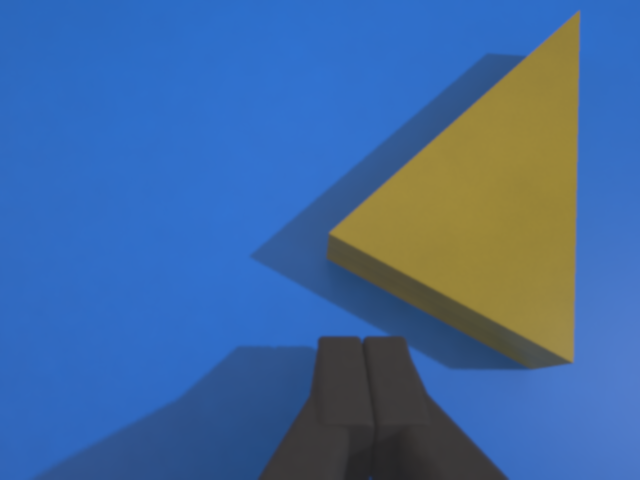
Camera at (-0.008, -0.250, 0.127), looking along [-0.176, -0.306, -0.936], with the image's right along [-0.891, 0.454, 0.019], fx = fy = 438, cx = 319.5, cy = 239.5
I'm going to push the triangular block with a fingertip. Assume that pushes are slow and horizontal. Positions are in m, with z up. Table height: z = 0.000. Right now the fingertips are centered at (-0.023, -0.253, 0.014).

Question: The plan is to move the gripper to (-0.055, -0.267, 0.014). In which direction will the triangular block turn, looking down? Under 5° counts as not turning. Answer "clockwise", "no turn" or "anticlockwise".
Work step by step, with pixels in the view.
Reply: The push goes from (360, 364) to (438, 260).
In the view, it goes mostly up.
The center of mass is at (484, 198). Projected to the push's height, it's at (488, 193).
The push's line passes through the center of mass.
Pushing up, through the center of mass, slides it with almost no turn.
Answer: no turn

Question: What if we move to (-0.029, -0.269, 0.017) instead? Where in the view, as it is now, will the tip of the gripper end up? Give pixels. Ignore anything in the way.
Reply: (352, 294)
